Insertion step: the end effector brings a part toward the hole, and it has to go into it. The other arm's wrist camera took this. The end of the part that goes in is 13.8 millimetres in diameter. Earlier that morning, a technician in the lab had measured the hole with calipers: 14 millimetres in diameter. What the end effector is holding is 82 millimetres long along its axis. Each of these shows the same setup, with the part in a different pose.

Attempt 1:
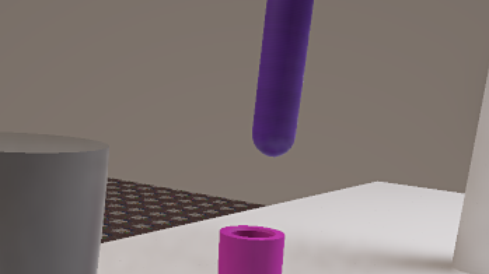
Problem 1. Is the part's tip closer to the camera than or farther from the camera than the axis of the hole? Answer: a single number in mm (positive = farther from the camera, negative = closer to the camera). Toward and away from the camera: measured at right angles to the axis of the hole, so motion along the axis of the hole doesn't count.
0.2

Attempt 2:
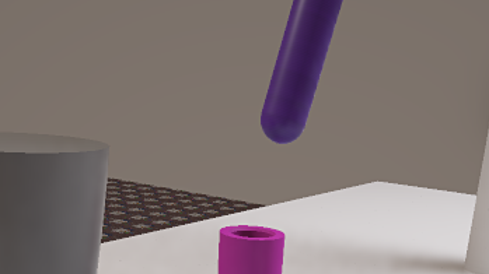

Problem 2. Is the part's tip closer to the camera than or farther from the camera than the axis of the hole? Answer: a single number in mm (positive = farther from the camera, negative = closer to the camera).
-7.7

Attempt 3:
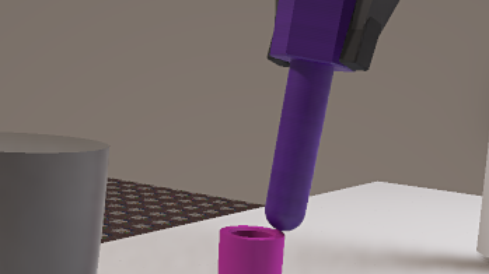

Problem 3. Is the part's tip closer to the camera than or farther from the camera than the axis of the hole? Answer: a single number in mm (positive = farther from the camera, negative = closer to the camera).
2.8

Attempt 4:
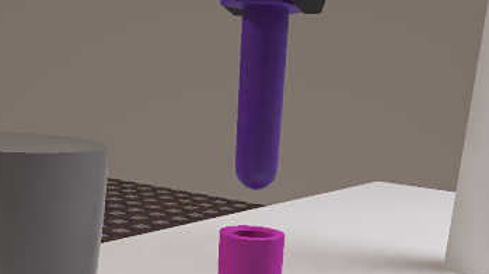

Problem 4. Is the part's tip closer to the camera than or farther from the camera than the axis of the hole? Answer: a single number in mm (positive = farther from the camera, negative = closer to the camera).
-0.1

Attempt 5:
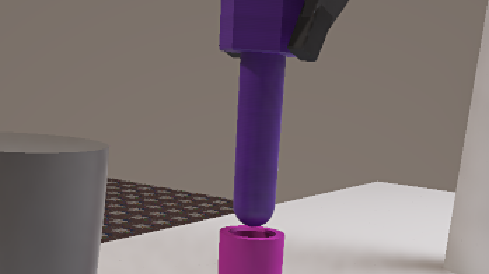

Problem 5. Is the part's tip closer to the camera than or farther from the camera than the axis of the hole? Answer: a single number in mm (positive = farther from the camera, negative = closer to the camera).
0.0

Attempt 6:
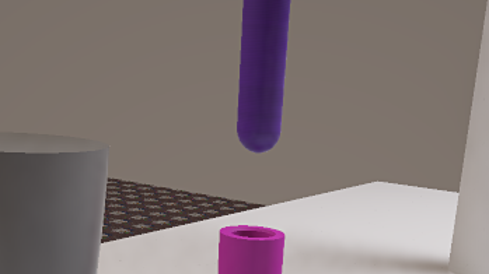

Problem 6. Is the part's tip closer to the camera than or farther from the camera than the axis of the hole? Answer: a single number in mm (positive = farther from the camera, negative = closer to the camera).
0.0

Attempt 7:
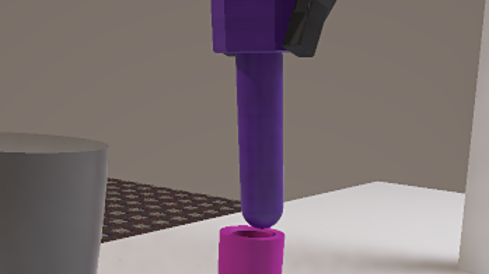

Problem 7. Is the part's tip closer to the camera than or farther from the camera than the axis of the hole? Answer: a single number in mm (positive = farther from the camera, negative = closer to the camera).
-3.3

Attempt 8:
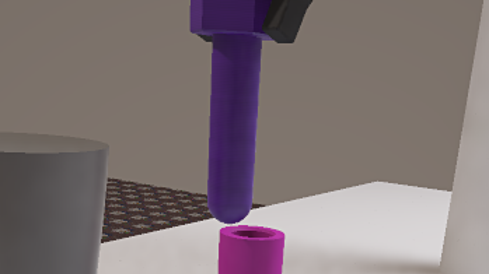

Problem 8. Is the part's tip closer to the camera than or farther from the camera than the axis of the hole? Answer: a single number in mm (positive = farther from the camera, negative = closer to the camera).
-14.2
